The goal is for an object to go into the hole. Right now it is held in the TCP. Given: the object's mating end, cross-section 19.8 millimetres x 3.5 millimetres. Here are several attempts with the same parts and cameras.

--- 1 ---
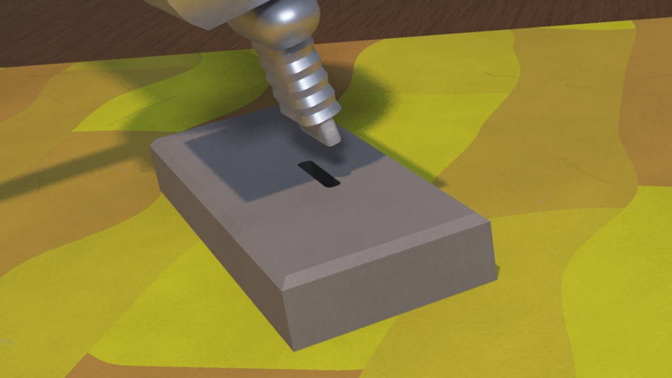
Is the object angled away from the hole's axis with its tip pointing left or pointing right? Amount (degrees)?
Right, 12°
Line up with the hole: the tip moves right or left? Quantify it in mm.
Left, 2.1 mm
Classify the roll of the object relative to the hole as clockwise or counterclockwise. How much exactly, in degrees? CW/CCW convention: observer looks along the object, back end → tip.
0°
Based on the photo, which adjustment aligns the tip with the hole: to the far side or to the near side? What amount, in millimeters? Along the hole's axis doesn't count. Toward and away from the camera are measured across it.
Near side, 0.7 mm
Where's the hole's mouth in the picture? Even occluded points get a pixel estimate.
(318, 173)
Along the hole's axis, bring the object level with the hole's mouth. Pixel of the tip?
(327, 171)
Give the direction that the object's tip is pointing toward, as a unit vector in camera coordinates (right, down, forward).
[0.36, 0.84, 0.39]

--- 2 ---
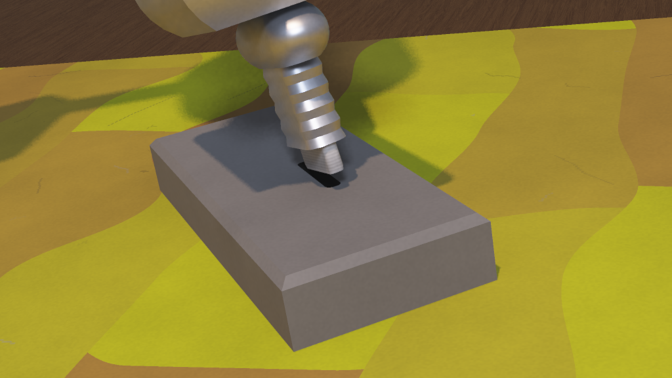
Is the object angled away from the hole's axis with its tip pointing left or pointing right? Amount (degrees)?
Right, 9°
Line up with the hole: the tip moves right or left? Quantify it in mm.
Left, 1.6 mm
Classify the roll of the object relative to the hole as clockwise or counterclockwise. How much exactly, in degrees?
Clockwise, 1°
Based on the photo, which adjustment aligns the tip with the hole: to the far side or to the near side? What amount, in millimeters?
Far side, 4.8 mm
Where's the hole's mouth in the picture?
(318, 173)
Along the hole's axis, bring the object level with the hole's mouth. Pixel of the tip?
(326, 180)
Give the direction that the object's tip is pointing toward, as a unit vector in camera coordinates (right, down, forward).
[0.31, 0.93, 0.20]

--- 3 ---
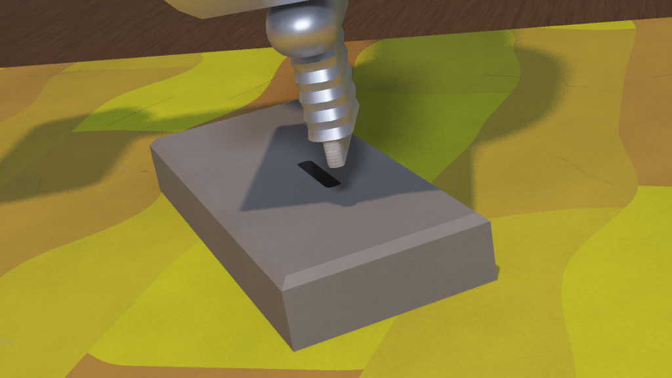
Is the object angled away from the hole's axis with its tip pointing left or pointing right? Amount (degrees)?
Right, 3°
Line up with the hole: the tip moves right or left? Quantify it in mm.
Left, 5.8 mm
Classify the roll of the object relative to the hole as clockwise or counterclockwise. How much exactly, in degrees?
Clockwise, 29°
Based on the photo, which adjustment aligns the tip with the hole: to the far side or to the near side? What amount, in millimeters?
Far side, 17.1 mm
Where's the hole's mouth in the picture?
(318, 173)
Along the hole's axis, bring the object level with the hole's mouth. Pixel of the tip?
(348, 197)
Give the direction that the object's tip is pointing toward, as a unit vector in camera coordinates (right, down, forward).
[0.20, 0.90, 0.39]

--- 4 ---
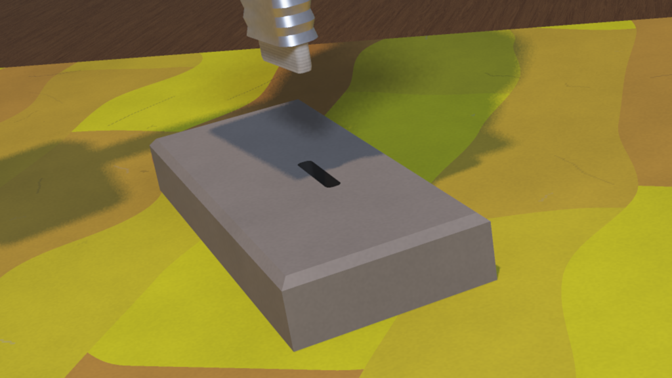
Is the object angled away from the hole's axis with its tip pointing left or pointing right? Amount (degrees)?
0°
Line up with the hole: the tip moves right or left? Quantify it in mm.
Right, 2.7 mm
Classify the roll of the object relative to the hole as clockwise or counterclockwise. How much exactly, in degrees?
Counterclockwise, 7°
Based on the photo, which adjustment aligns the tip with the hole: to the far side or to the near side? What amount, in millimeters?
Far side, 0.7 mm
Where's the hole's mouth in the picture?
(318, 173)
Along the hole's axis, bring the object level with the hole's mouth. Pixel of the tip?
(307, 176)
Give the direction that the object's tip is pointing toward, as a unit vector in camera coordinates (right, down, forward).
[0.16, 0.91, 0.38]
